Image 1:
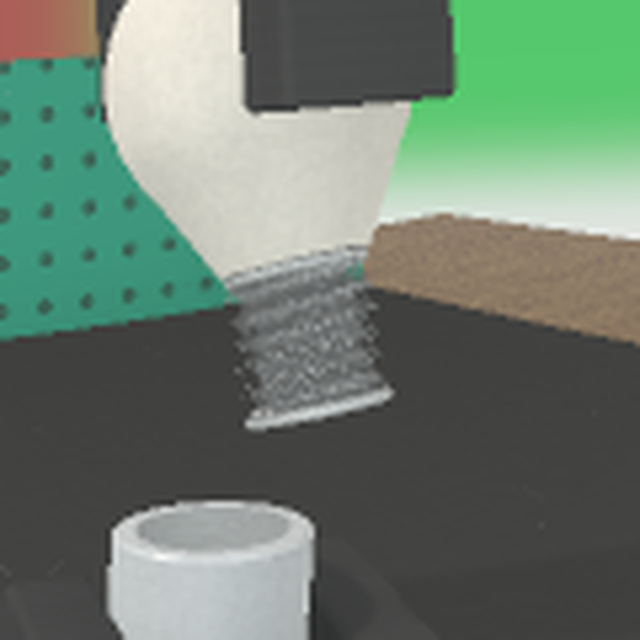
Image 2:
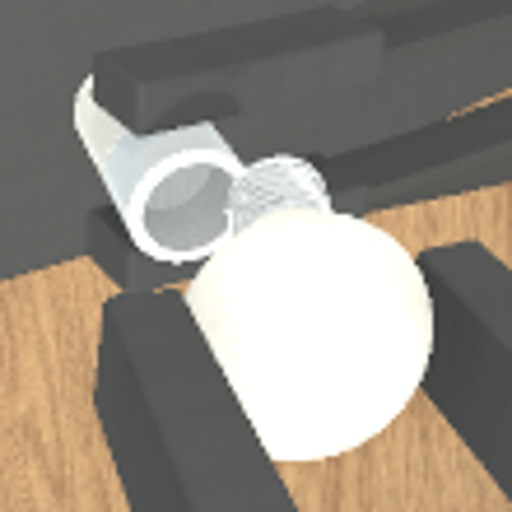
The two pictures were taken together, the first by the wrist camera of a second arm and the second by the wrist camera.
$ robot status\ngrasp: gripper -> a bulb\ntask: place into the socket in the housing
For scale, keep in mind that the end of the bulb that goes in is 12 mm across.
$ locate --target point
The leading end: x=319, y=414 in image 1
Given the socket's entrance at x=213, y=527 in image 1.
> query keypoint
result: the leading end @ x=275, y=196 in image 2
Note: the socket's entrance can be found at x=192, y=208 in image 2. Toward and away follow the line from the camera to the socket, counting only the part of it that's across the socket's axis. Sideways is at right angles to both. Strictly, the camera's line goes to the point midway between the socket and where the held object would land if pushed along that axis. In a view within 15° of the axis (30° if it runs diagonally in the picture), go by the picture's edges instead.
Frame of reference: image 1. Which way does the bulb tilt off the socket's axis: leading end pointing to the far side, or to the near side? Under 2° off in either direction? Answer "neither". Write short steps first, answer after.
If it were straight, the bulb would be seen about 78° from end-on
It's seen about 88° from end-on
Its back end leans 88 - 78 = 10° to the far side, so its leading end points to the near side
So: near side

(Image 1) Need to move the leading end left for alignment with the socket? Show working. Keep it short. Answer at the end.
Leading end at x=319, y=414, socket at x=213, y=527
Gap along the axis ≈ 10.0 mm
Pushed straight in, it lands at x=313, y=538
Its miss has a component of 101.5 px right
Scale that way ≈ 12.51 px/mm
Offset = 101.5 / 12.51 = 8.1 mm
So: yes

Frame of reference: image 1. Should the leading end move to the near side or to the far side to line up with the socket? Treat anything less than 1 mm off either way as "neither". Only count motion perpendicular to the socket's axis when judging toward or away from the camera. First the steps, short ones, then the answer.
Image 1: leading end at x=319, y=414, socket at x=213, y=527
Image 2: leading end at x=275, y=196, socket at x=192, y=208
Let g be the gap along the axis, d the offset away from image 1's camera, and s the offset to the right in image 1
s ≈ 8.1 mm
In image 1 it looks 8.4 mm out along the axis: 0.96 g + 0.29 d - 0.01 s = 8.4
In image 2 it looks 4.4 mm out along the axis: 0.55 g - 0.7 d - 0.45 s = 4.4
Solving: g = 9.9 mm, d = -3.7 mm
So: far side

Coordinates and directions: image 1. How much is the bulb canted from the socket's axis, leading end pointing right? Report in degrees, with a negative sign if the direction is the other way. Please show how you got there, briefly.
Leading end at x=319, y=414
20 mm back along its center line: x=276, y=164
If it were straight, that would be at x=319, y=154
The difference has a component of 42.4 px left
At about 12.64 px/mm, that's 42.4 / 12.64 = 3.4 mm
Its back end leans asin(3.4 / 20) = 10° that way, so its leading end points right
So: 10
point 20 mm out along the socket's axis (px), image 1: x=219, y=286
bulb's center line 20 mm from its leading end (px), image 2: x=295, y=295
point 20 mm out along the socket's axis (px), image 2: x=242, y=287
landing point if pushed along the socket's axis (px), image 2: x=248, y=162

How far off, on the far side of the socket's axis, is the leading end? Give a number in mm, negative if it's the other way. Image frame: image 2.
-0.8

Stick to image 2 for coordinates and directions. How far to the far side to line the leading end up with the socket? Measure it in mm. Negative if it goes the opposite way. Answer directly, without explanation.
0.8
